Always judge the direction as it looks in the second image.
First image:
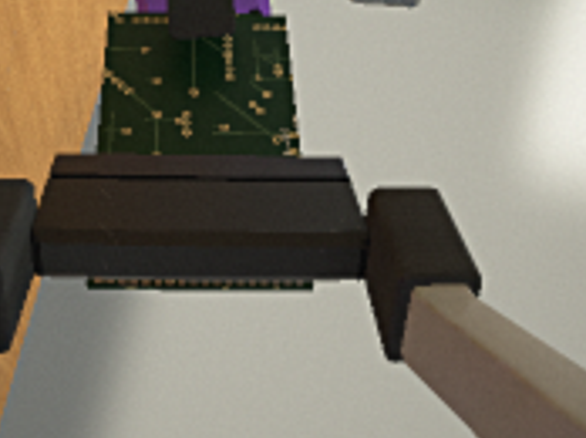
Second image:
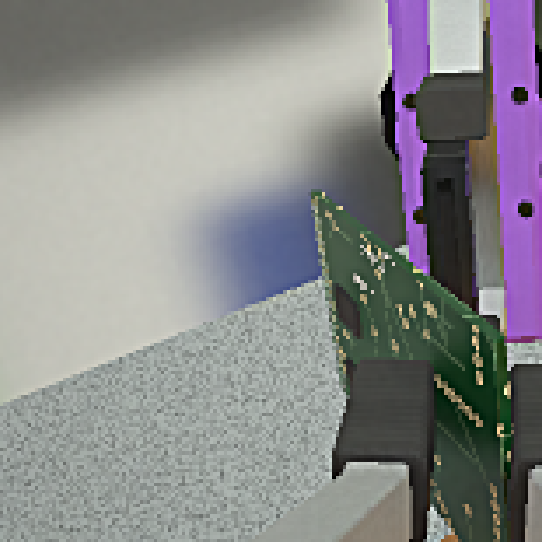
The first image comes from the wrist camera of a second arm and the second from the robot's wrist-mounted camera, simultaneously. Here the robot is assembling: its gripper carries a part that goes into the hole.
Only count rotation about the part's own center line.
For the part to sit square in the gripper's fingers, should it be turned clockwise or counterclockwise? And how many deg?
clockwise, 7 degrees
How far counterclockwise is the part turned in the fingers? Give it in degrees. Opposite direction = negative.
7
